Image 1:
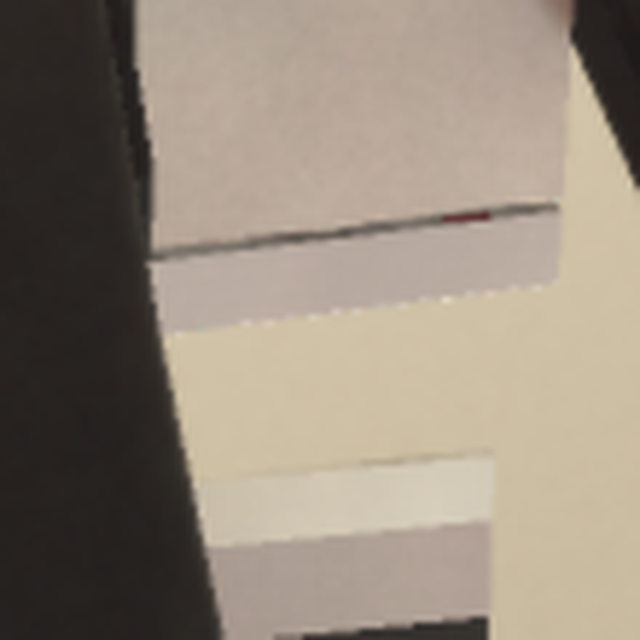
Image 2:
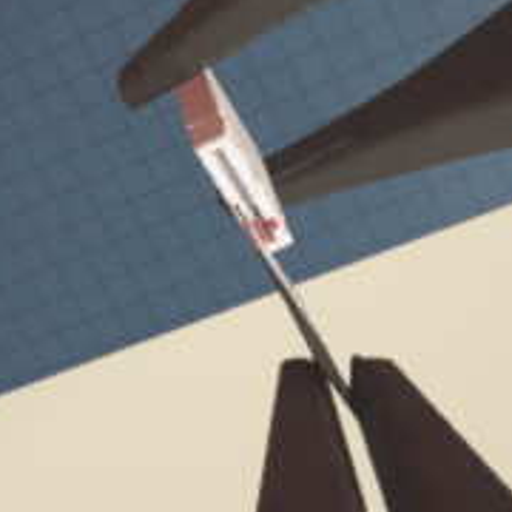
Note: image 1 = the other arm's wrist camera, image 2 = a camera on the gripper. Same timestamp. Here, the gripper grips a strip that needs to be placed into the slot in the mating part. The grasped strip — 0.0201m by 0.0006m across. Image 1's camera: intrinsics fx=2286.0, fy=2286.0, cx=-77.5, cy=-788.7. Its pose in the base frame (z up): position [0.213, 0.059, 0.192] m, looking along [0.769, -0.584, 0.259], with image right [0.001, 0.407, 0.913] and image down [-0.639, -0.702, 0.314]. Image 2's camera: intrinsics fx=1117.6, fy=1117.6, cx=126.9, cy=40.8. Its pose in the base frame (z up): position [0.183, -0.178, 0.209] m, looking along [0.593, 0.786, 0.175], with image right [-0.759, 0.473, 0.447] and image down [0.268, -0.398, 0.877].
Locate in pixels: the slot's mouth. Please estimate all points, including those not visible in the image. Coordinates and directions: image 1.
(332, 285)

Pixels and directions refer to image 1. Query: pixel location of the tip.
(325, 467)

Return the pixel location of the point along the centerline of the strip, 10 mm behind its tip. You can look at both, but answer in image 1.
(322, 629)

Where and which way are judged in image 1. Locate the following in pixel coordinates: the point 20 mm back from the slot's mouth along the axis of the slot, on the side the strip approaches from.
(323, 585)

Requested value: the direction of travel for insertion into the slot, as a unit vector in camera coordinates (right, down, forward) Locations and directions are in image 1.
[-0.01, -0.98, -0.21]

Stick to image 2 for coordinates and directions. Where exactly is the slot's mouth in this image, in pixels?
(245, 198)

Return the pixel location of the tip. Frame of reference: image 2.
(266, 250)

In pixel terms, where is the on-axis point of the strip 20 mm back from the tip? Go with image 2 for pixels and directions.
(319, 349)

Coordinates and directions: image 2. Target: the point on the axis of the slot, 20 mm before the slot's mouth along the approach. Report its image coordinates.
(279, 295)

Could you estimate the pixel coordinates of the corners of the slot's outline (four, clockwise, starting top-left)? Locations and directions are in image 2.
(212, 153), (221, 148), (277, 241), (269, 245)

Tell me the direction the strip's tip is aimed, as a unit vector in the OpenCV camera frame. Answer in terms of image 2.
[-0.22, -0.45, 0.87]

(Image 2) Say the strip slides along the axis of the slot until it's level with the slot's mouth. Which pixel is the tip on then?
(247, 196)

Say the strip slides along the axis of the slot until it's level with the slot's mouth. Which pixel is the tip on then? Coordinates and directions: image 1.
(330, 289)

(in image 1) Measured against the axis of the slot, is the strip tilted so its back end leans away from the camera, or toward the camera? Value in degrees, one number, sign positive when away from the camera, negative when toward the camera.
-6

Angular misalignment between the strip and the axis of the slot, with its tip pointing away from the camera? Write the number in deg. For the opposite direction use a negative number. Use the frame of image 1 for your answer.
6

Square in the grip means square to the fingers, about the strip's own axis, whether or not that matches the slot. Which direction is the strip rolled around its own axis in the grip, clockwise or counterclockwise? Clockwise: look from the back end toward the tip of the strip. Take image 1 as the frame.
Counterclockwise

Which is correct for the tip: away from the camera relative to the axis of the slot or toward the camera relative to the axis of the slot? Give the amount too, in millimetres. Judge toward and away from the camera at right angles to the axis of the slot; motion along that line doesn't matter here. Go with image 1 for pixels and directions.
Toward, 0.4 mm

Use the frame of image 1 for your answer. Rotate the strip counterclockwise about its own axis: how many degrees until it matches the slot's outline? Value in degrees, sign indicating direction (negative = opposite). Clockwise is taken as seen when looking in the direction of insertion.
-2
